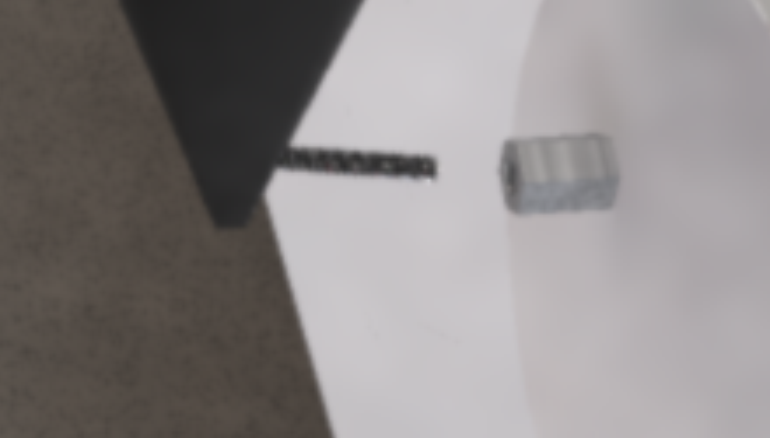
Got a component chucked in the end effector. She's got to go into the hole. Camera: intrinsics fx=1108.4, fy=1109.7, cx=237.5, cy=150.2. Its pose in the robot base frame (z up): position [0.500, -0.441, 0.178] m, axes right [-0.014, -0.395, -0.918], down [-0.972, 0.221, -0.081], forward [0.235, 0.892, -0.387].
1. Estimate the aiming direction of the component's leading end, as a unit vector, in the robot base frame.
[-0.06, -0.28, -0.96]
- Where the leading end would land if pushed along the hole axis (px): (512, 163)
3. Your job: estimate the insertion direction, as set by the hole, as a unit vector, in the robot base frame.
[0.06, -0.35, -0.93]
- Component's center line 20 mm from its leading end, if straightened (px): (300, 177)
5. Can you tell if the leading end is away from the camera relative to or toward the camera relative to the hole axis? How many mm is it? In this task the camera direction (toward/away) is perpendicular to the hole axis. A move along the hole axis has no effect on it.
Toward, 1.0 mm
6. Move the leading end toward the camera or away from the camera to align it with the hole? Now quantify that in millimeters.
Away, 1.0 mm
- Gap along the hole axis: 11.4 mm
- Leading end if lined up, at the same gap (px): (435, 182)
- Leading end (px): (435, 168)
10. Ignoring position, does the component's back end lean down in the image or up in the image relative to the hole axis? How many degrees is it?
Up, 8°
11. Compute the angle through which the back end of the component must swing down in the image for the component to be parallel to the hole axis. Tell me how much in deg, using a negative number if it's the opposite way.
8
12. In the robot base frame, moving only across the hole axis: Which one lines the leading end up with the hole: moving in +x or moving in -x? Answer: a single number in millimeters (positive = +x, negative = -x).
-1.7
